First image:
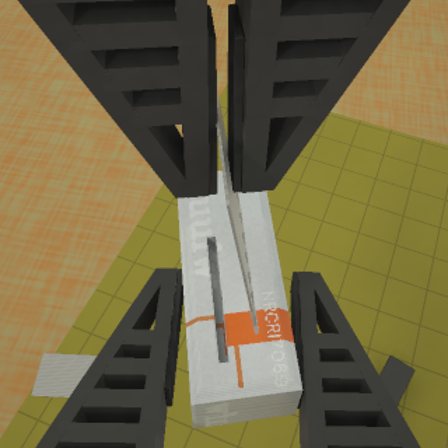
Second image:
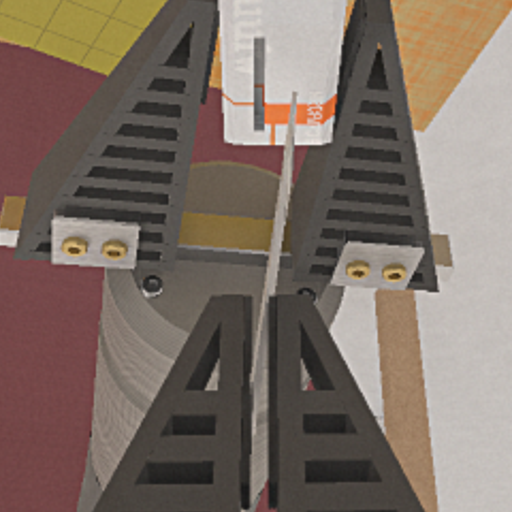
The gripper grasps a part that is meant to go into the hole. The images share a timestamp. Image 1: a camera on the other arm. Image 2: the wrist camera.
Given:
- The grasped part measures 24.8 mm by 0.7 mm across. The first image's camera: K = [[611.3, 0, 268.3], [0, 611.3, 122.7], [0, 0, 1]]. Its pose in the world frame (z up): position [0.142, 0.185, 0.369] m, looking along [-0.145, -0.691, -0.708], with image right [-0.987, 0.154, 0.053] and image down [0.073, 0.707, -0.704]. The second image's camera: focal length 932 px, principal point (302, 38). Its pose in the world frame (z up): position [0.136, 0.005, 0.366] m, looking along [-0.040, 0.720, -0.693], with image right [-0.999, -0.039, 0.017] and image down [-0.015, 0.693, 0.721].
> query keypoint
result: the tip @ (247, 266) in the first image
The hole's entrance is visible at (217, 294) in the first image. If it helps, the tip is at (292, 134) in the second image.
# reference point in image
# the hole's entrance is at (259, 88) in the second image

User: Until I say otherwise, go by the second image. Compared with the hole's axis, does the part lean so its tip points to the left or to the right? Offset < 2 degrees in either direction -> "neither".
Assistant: right
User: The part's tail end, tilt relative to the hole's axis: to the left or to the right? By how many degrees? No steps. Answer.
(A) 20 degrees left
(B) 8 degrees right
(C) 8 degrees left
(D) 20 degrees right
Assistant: C
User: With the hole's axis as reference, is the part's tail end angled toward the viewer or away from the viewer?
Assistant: away
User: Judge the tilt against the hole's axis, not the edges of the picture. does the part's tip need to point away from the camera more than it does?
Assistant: yes
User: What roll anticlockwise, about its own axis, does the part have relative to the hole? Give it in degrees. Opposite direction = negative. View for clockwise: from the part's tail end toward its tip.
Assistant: 0
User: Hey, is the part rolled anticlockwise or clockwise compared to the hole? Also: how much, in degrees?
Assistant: 0 degrees
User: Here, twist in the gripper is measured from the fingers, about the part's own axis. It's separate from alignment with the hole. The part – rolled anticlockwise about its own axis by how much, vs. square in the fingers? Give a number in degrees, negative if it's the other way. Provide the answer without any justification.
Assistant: 0
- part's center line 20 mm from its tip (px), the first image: (236, 212)
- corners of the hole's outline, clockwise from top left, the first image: (206, 236), (215, 235), (229, 361), (219, 362)
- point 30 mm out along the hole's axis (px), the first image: (218, 206)
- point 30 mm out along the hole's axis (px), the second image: (257, 248)
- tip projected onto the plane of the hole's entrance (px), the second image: (292, 88)
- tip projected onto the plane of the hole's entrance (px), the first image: (245, 290)
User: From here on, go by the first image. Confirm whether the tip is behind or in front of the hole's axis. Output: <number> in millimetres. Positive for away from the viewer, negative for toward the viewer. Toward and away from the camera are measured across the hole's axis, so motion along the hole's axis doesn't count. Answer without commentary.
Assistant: 1.0
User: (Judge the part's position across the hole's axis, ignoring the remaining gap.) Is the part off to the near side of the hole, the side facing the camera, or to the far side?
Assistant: far
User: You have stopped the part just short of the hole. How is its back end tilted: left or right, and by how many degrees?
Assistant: Left, 7°
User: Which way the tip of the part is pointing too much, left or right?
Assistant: It points too much to the right.
